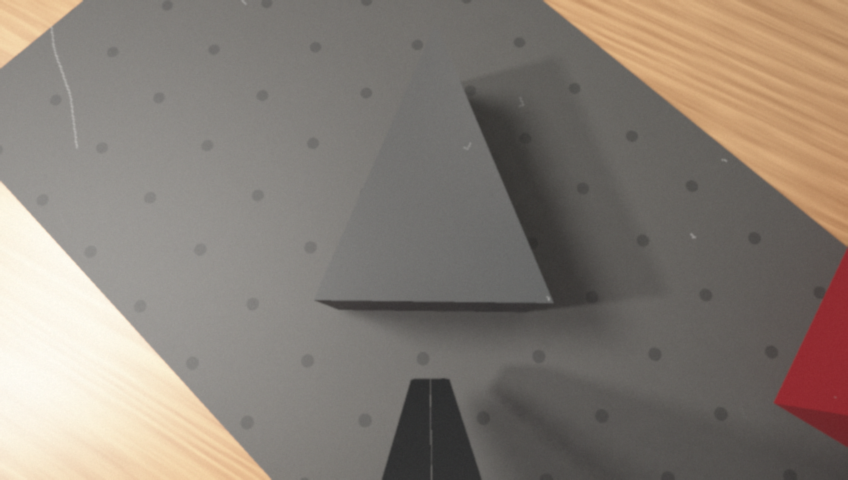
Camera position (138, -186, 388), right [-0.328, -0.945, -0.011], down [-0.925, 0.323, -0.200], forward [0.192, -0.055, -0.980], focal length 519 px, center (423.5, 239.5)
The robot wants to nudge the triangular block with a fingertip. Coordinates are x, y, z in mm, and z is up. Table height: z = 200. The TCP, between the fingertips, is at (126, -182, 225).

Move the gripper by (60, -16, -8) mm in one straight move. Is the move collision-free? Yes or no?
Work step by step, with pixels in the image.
Path of the gripper's tip: (430, 388) to (417, 199)
Height above the table: 25 mm to 17 mm
After 22 mm, a finger hits the triangular block at (439, 305).
Answer: No

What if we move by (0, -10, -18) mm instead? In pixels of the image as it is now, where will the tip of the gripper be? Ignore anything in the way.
(458, 374)

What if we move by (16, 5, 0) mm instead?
(399, 342)
